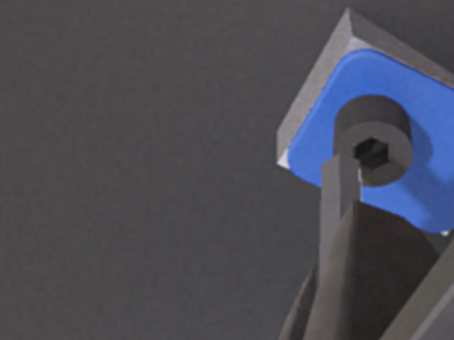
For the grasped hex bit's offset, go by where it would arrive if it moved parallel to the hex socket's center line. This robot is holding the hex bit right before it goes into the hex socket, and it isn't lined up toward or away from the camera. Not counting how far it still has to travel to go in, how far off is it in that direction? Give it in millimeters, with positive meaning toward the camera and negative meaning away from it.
+6.9 mm
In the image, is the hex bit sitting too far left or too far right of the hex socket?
Left
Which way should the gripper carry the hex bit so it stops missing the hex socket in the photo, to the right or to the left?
It should carry it to the right.
